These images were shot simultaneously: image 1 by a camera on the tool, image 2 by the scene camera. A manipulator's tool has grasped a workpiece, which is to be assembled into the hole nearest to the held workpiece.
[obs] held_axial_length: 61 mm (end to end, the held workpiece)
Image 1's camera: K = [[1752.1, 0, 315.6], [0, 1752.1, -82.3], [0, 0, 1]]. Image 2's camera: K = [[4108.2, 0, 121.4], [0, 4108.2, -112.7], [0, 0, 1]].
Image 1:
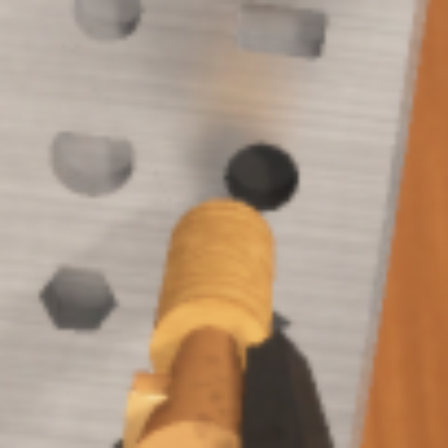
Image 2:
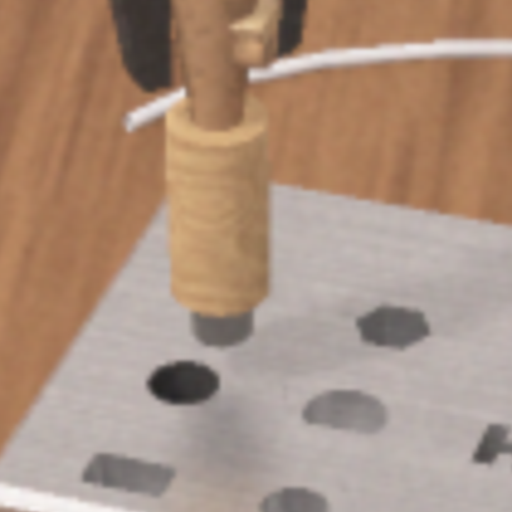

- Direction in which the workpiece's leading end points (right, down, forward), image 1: [0.00, -0.26, 0.97]
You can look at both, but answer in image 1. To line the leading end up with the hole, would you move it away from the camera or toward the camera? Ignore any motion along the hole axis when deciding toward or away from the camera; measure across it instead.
Toward
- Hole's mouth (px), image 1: (261, 178)
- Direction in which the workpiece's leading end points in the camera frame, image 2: [0.03, 0.87, 0.49]
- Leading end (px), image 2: (222, 329)
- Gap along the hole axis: 7.2 mm
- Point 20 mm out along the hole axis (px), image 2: (180, 264)
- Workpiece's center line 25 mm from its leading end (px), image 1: (214, 312)
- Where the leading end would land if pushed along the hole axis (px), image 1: (227, 203)
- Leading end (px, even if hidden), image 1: (225, 224)
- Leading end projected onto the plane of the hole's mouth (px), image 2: (223, 371)
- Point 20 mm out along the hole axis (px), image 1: (256, 240)
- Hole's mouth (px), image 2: (183, 383)
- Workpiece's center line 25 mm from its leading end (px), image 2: (218, 179)
